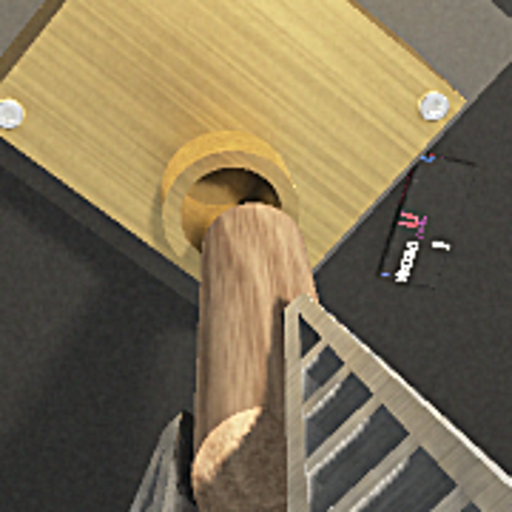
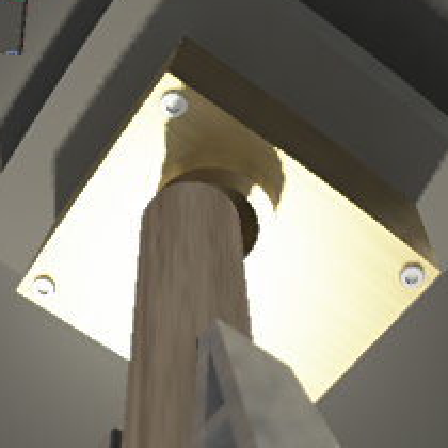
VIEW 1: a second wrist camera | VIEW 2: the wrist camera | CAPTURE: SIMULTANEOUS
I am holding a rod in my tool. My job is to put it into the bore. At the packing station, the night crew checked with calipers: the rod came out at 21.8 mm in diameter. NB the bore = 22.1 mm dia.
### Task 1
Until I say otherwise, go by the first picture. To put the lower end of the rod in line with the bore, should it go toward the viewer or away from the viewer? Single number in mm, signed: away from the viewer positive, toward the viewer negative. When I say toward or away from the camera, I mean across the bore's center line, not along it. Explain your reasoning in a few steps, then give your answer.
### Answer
The first picture: tip at (253, 249), bore at (231, 215)
The second picture: tip at (189, 222), bore at (211, 227)
Let g be the gap along the axis, d the offset away from the first picture's camera, and s the offset to the right in the first picture
s ≈ 2.7 mm
In the first picture it looks 8.1 mm out along the axis: 0.4 g + 0.92 d - 0.01 s = 8.1
In the second picture it looks -0.4 mm out along the axis: 0.4 g - 0.82 d + 0.41 s = -0.4
Solving: g = 7.6 mm, d = 5.5 mm
Final answer: -5.5
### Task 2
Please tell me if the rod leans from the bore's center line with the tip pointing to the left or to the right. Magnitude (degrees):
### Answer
right, 4°
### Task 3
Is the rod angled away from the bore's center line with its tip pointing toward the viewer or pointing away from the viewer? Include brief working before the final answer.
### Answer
Tip at (253, 249)
50 mm back along its center line: (262, 352)
If it were straight, that would be at (287, 375)
The difference has a component of 26.8 px toward the viewer
At about 5.25 px/mm, that's 26.8 / 5.25 = 5.1 mm
Its rear end leans asin(5.1 / 50) = 6° that way, so its tip points away from the viewer
Final answer: away
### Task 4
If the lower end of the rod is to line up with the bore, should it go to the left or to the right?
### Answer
left
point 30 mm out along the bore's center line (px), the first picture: (246, 276)
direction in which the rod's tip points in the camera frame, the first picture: [0.06, -0.22, 0.97]
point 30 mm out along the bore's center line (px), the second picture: (202, 287)
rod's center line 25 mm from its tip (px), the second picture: (190, 281)
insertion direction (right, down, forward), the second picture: [0.09, -0.61, 0.79]
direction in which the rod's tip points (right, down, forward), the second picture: [0.00, -0.67, 0.74]
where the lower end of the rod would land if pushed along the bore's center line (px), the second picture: (192, 209)
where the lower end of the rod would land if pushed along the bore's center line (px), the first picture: (249, 235)
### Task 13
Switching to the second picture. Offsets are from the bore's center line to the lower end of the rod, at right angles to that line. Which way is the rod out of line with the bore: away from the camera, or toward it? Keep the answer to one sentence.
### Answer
It is out of line toward the camera.
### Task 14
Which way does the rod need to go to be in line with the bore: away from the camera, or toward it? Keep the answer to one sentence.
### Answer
It needs to go away from the camera.
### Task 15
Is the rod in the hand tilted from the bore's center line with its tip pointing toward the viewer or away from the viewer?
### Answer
toward
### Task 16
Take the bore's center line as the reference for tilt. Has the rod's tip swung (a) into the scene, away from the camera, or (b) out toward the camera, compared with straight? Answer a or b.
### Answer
b
